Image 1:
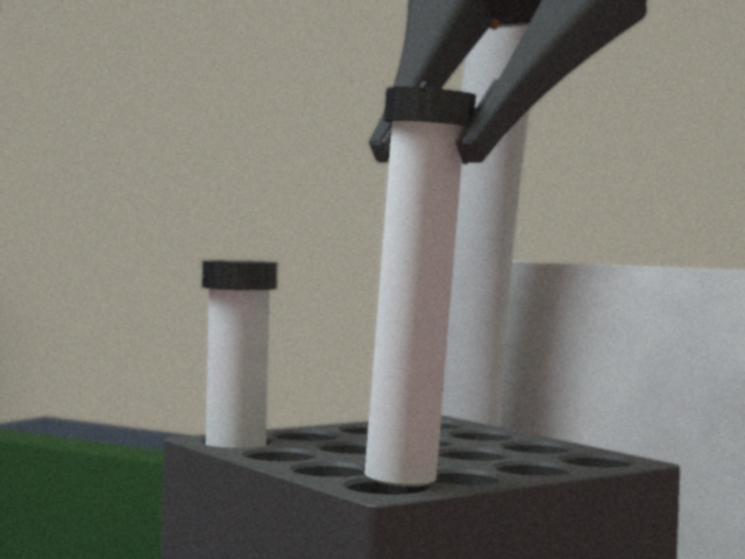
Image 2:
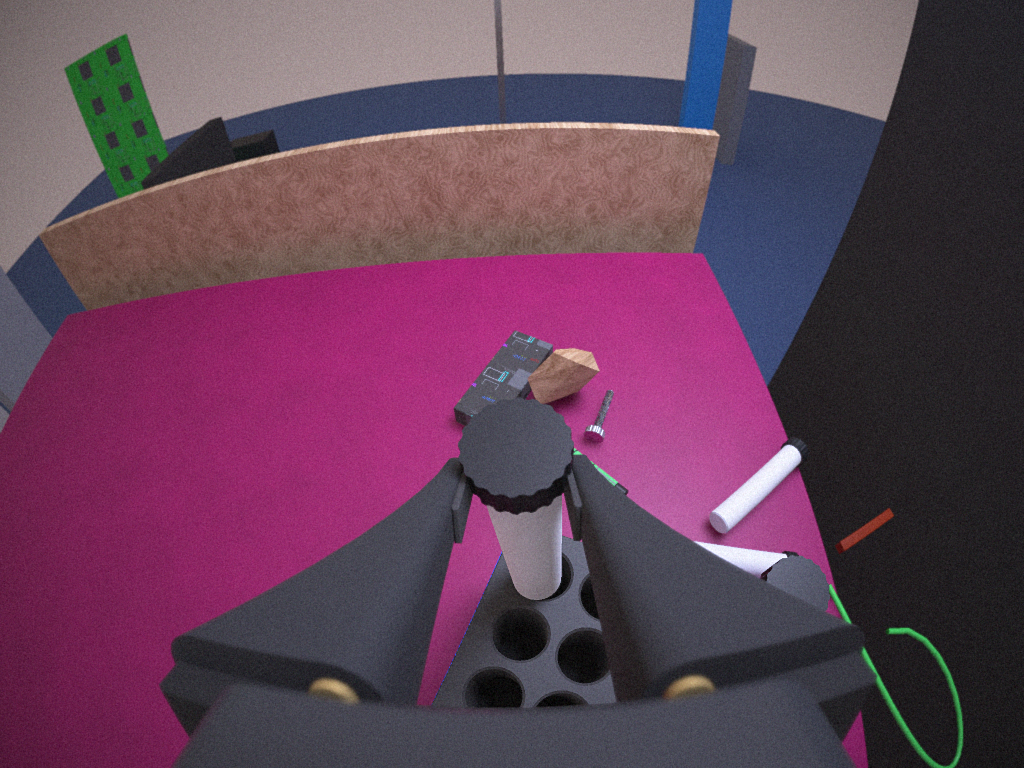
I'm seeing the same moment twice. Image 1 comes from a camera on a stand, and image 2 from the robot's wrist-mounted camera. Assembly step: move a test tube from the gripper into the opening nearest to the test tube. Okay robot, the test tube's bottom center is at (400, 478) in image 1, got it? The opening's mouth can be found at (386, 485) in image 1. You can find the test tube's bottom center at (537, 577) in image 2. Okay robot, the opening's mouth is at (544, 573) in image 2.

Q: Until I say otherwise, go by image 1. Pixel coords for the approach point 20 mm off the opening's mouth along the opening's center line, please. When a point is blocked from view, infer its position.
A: (387, 422)

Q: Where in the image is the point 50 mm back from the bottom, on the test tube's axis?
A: (412, 321)

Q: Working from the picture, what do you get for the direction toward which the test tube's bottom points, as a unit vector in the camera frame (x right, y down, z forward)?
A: [-0.08, 0.99, 0.07]

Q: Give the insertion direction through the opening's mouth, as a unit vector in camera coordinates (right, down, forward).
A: [-0.03, 1.00, 0.04]

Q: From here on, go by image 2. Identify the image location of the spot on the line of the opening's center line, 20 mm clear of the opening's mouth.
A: (546, 561)

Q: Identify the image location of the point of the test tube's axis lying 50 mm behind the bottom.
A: (531, 542)

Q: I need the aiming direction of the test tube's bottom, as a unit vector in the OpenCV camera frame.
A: [0.09, 0.62, 0.78]

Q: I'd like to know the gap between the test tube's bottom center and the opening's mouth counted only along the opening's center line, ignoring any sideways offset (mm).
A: 2.3 mm

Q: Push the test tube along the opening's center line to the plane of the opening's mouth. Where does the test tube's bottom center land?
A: (536, 578)

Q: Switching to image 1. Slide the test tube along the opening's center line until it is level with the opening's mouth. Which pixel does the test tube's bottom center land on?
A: (400, 486)

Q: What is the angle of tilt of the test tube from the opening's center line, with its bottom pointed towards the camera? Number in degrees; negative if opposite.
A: -1.4

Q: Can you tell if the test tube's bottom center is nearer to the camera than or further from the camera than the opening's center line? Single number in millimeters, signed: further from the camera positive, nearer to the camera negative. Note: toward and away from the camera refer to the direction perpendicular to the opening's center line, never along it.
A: 0.1

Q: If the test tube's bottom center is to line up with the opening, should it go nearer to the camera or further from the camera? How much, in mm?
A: nearer, 0.1 mm

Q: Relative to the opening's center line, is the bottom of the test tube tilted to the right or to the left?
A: left

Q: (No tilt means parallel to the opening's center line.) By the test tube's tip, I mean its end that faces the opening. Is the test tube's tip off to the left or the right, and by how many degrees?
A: The left, 3.0°
